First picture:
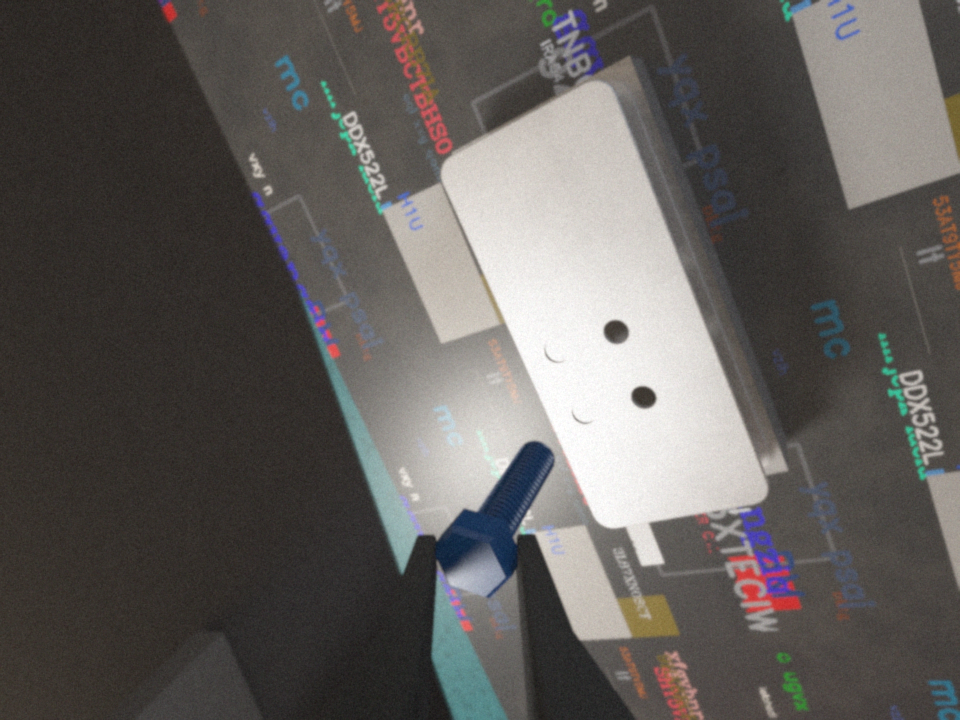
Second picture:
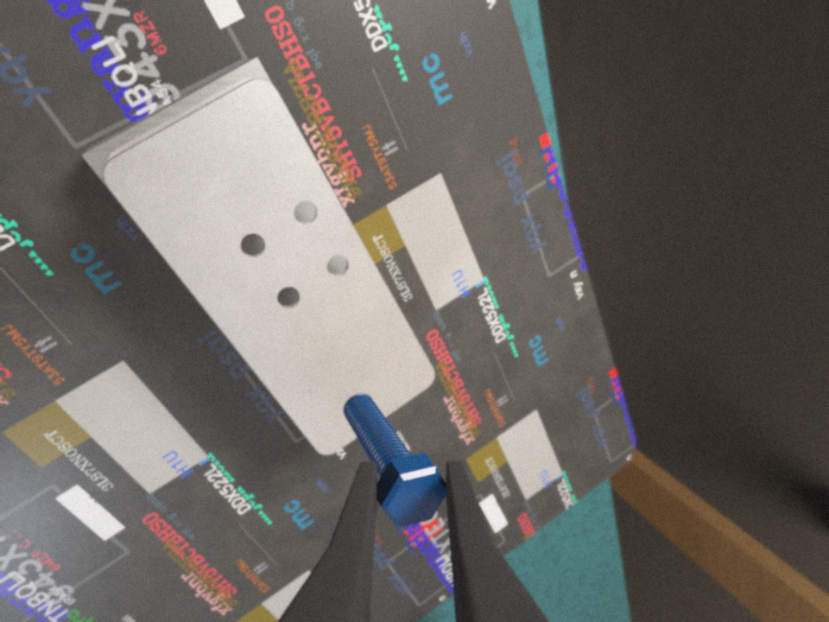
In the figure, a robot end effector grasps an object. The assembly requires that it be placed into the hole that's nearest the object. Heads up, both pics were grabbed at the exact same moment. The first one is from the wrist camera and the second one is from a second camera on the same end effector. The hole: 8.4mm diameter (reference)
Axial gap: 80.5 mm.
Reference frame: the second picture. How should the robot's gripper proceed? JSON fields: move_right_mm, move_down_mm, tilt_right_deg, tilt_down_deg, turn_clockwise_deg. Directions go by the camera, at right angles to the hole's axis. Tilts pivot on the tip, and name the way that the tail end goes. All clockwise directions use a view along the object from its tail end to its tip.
{"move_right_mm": 0.1, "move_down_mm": -0.1, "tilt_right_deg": 0, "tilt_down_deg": 0, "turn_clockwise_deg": 0}
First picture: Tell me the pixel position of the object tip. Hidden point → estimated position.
[537, 456]
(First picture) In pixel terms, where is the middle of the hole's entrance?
[616, 332]
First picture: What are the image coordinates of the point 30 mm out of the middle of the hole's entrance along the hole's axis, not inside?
[593, 367]
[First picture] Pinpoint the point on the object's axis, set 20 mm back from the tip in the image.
[503, 510]
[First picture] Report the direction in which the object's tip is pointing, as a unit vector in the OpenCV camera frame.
[0.38, -0.36, 0.85]
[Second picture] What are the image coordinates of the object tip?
[358, 407]
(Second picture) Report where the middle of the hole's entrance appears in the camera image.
[288, 297]
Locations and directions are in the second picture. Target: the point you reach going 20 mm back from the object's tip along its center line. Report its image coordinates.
[387, 453]
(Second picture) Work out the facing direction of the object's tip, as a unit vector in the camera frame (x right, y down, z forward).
[-0.40, -0.35, 0.85]
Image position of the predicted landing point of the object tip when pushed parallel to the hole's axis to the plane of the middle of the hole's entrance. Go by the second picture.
[288, 297]
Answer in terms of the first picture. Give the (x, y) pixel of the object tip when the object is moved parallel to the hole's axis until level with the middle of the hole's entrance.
[616, 332]
